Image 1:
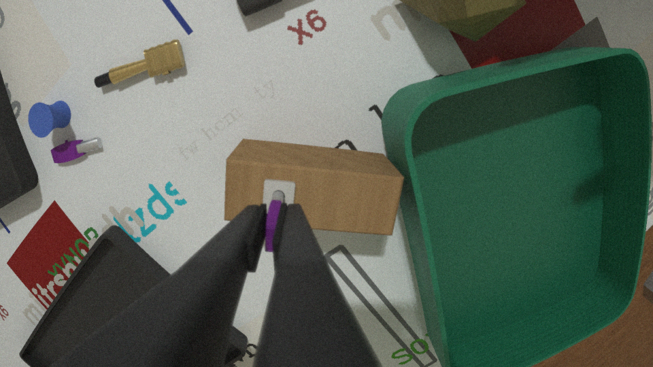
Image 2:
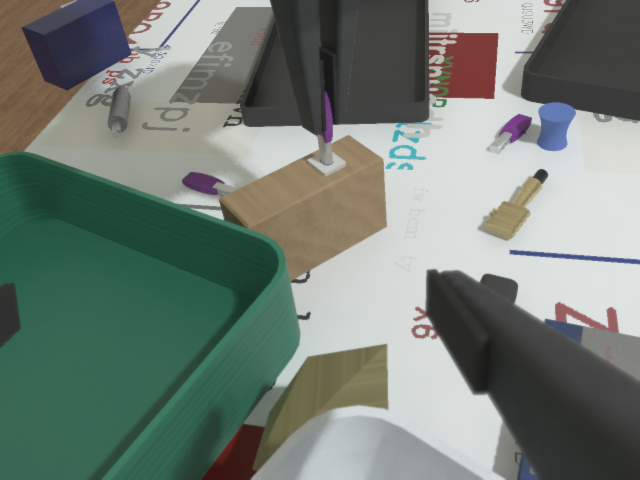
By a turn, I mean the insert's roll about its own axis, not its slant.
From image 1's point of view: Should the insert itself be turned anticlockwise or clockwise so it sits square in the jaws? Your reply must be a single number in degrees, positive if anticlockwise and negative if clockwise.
+8.0
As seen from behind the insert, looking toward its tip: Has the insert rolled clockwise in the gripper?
yes
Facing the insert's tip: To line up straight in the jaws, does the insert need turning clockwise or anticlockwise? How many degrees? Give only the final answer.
clockwise, 8.0 deg
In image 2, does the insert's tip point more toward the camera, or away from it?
away
